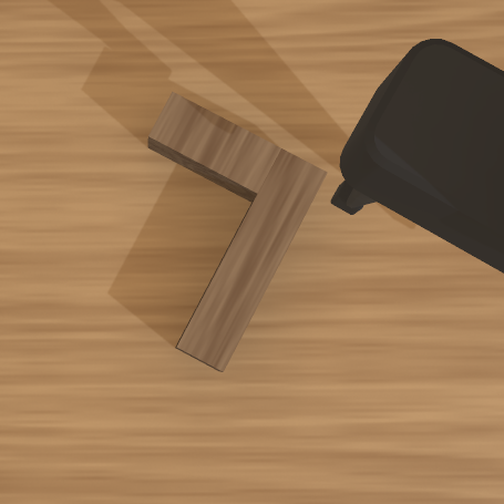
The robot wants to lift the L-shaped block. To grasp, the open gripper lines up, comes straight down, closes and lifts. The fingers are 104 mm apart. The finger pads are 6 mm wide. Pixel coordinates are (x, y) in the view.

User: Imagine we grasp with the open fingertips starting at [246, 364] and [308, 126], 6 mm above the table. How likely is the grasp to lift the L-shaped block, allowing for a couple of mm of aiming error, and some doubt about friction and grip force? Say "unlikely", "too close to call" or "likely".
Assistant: unlikely
